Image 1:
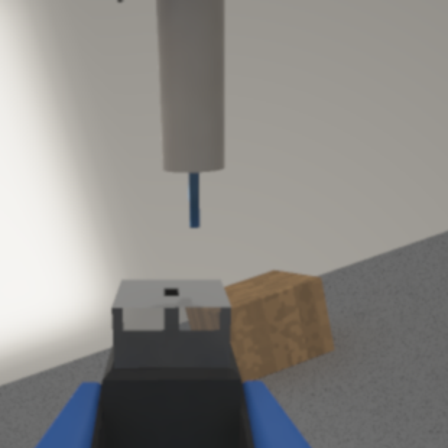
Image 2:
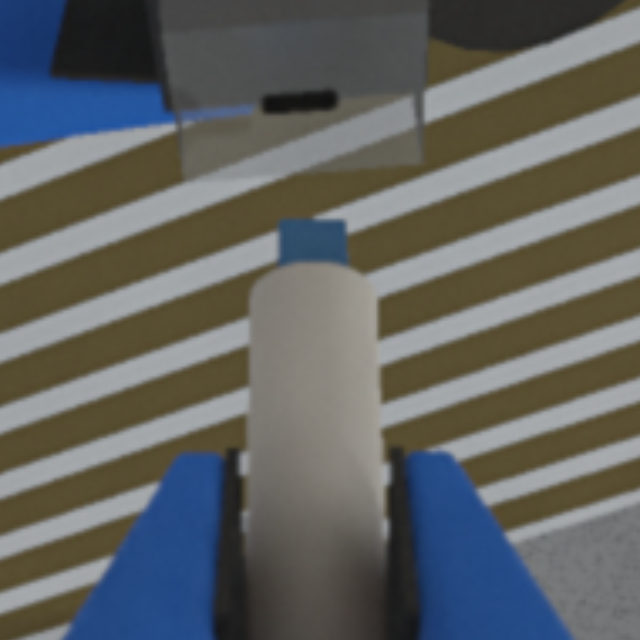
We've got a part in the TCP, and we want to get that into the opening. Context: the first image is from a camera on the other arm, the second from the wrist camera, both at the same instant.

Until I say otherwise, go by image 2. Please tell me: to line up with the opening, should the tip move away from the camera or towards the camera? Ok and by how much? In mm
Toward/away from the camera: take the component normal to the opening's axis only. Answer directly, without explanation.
3.3 mm towards

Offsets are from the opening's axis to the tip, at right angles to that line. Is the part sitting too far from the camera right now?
Yes

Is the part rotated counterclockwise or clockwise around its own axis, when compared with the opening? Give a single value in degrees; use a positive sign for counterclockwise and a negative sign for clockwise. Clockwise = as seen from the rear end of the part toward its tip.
-2

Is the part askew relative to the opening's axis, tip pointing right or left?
Right

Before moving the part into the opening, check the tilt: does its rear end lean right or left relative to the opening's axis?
Left

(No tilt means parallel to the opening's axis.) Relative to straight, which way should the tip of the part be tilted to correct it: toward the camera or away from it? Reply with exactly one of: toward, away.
toward

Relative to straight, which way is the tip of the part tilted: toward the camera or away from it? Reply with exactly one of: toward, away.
away

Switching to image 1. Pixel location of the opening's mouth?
[171, 292]

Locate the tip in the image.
[194, 224]

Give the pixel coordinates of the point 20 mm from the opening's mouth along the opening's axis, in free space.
[169, 137]

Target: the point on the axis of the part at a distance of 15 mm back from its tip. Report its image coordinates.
[192, 101]

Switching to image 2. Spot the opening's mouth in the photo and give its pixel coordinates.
[299, 102]

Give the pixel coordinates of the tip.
[312, 225]

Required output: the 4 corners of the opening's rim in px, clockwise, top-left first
[260, 95], [338, 88], [338, 109], [261, 115]

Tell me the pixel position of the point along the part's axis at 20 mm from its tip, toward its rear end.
[314, 445]

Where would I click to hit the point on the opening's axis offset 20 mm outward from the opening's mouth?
[322, 314]

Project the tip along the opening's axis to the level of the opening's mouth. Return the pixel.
[302, 133]

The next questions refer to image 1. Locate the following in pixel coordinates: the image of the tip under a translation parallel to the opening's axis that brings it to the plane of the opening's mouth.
[194, 291]

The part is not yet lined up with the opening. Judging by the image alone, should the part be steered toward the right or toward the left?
Toward the left

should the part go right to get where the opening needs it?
no
